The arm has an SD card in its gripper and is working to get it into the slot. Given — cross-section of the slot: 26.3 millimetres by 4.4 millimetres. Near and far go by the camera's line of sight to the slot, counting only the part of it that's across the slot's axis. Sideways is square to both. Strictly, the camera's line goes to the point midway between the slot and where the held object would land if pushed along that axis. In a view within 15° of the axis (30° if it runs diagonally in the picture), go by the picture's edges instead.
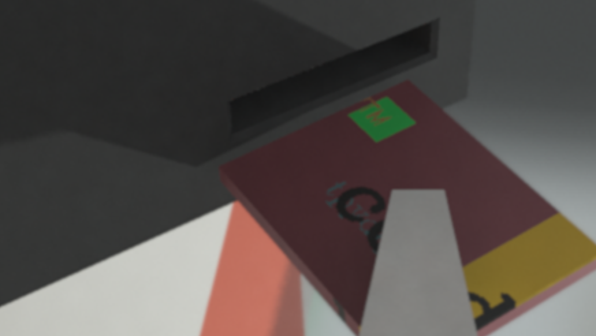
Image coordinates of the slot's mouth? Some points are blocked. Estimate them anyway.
(339, 78)

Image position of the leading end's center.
(316, 127)

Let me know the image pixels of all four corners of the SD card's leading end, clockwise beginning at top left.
(217, 165), (407, 78), (406, 92), (219, 180)

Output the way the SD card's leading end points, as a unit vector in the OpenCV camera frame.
[-0.60, -0.55, 0.59]

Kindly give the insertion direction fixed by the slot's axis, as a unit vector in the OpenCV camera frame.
[-0.62, -0.52, 0.59]

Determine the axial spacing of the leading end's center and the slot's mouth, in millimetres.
2 mm

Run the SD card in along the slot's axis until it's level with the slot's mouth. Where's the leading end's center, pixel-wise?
(307, 118)

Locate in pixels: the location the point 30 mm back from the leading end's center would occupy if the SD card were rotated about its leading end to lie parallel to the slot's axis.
(500, 295)

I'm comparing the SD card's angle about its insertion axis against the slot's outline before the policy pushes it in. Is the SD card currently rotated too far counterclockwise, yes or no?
Yes.

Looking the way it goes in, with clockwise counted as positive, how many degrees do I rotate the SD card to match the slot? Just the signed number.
+3.3

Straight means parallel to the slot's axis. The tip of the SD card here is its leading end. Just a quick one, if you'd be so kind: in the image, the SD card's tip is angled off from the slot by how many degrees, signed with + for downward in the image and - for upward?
-1.8°
